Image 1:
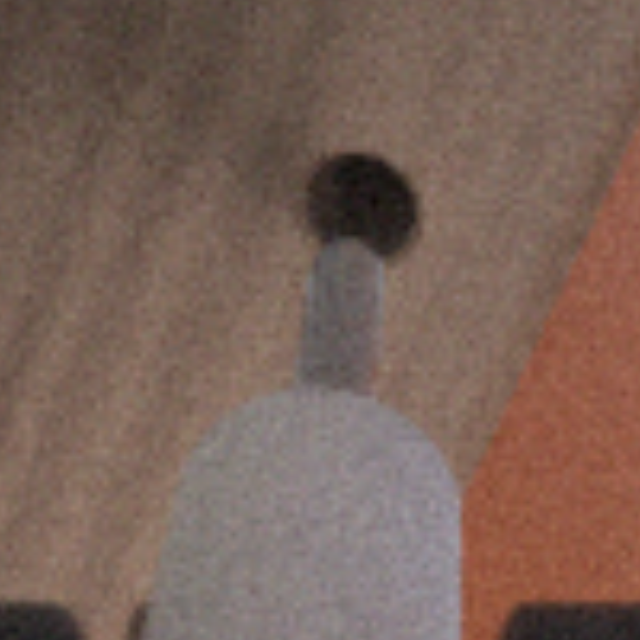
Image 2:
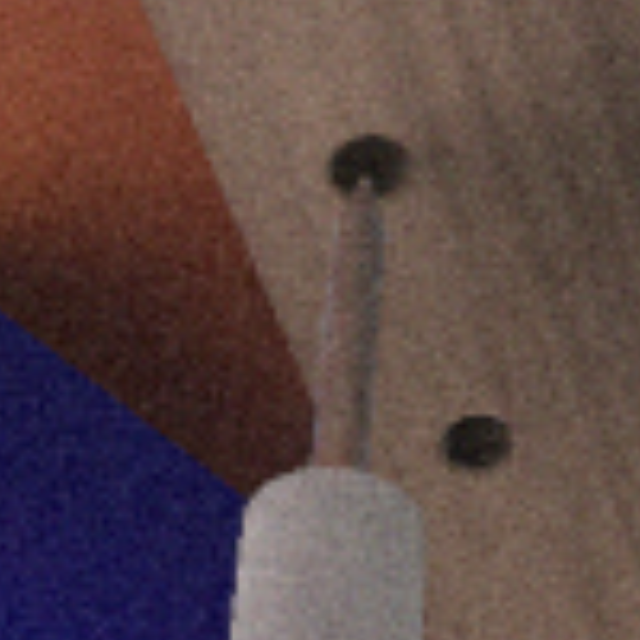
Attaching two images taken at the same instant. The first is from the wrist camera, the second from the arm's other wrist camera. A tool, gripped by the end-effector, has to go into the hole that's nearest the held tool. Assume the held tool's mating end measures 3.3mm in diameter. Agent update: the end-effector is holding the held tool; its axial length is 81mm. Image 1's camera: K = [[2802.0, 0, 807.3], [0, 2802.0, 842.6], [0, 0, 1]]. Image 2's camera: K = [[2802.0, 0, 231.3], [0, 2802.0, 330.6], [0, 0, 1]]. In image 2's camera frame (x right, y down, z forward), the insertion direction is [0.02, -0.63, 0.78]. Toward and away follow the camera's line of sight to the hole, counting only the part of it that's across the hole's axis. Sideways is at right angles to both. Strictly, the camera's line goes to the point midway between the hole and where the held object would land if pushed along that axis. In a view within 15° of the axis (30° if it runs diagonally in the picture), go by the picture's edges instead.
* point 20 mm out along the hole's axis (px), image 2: (377, 374)
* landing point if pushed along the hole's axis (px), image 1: (357, 227)
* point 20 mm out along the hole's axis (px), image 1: (287, 377)
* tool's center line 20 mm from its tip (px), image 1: (331, 412)
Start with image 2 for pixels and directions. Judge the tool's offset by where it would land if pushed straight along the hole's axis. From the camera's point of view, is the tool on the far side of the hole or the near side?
The near side
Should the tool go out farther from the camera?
Yes
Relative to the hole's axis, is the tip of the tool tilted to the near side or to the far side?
near side
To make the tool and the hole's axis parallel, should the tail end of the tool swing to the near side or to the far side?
near side
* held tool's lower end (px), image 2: (364, 179)
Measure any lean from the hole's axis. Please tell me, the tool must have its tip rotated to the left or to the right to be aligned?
To the left.
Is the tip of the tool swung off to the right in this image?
Yes.
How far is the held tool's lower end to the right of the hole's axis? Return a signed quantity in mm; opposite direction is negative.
0
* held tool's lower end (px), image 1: (351, 240)
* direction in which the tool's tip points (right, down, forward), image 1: [-0.10, -0.51, 0.85]
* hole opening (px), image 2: (370, 171)
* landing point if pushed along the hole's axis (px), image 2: (363, 163)
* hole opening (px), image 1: (358, 211)
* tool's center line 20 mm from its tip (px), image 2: (345, 403)
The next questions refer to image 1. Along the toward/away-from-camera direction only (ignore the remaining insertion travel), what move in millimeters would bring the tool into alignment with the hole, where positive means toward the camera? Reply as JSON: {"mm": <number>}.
{"mm": 1}
